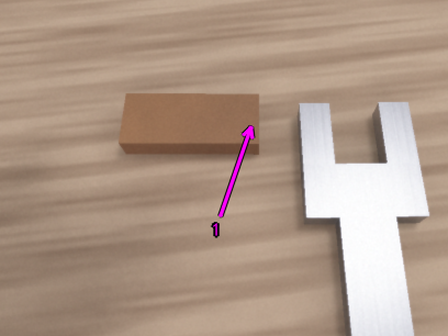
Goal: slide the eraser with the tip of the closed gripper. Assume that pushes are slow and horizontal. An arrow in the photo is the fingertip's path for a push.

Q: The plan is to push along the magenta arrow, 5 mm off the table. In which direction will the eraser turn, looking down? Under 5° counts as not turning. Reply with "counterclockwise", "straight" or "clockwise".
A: counterclockwise
